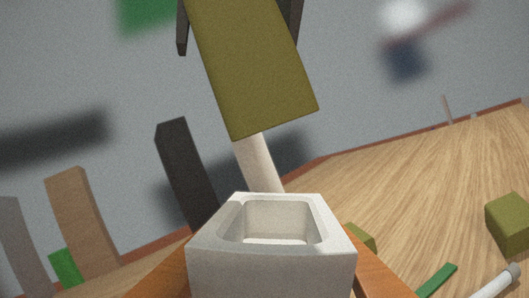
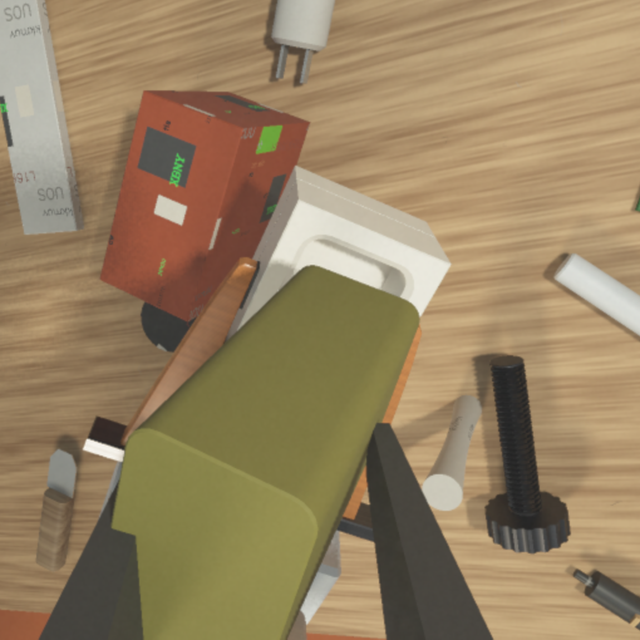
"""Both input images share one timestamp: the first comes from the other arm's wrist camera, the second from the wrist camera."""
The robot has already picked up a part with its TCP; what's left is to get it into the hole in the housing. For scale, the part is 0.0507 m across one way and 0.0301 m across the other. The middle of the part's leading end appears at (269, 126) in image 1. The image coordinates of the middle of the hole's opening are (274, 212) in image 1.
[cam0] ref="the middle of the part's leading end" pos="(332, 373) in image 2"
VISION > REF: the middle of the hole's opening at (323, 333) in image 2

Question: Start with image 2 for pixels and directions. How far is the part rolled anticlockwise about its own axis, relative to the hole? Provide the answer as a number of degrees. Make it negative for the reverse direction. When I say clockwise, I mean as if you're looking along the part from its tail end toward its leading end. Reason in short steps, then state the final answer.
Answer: Across its leading end, its midline runs from (277, 350) to (389, 397)
Matched to the hole, that would run from (280, 342) to (385, 405)
So it's rolled about 10° anticlockwise
Answer: 10
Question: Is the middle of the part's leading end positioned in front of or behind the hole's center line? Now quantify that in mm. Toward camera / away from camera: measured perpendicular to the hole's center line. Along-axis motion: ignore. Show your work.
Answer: Image 2: leading end at (332, 373), hole at (323, 333)
Image 1: leading end at (269, 126), hole at (274, 212)
Let g be the gap along the axis, d the offset away from image 2's camera, and s the offset to the right in image 2
s ≈ 0.8 mm
In image 2 it looks 9.9 mm out along the axis: 0.47 g + 0.88 d = 9.9
In image 1 it looks 34.0 mm out along the axis: 0.95 g - 0.28 d + 0.16 s = 34.0
Solving: g = 33.7 mm, d = -6.7 mm
Answer: 6.7 mm in front
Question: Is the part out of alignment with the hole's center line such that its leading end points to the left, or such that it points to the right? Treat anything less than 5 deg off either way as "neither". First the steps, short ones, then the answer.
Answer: Leading end at (332, 373)
50 mm back along its center line: (250, 498)
If it were straight, that would be at (352, 521)
The difference has a component of 98.8 px to the left
At about 5.61 px/mm, that's 98.8 / 5.61 = 17.6 mm
Its tail end leans asin(17.6 / 50) = 21° that way, so its leading end points to the right
Answer: Right
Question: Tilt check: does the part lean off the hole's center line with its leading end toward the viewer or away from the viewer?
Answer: Away
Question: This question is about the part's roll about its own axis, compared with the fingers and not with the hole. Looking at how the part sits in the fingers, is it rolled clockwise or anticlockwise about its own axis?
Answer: Clockwise
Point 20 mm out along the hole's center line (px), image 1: (275, 162)
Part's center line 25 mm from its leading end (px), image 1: (248, 69)
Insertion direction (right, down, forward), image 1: [-0.01, 1.00, 0.03]
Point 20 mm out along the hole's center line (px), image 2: (328, 369)
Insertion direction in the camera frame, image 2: [0.01, -0.41, 0.91]
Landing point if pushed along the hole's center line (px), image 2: (323, 311)
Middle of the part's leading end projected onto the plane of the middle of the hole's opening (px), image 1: (268, 207)
